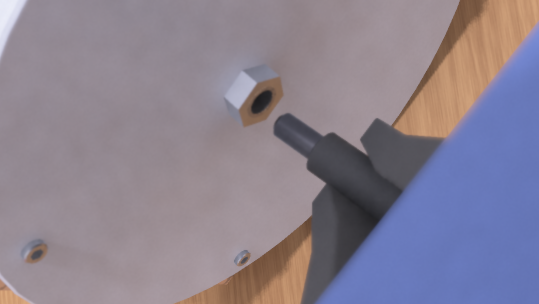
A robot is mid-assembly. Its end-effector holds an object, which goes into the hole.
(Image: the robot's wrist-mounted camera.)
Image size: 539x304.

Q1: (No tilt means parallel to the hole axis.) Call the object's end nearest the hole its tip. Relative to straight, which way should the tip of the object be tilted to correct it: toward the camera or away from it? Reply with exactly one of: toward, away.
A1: away
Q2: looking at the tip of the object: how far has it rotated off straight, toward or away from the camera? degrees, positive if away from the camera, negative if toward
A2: -3°
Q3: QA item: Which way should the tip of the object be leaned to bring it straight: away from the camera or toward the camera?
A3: The tip should be leaned 3° away from the camera.
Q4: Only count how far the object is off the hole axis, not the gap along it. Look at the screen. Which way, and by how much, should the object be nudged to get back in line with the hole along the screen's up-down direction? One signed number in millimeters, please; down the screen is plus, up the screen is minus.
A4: -1 mm
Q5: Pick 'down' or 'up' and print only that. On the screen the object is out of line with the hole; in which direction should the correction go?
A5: up
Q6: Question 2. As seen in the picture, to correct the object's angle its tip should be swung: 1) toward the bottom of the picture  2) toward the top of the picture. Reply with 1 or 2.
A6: 2
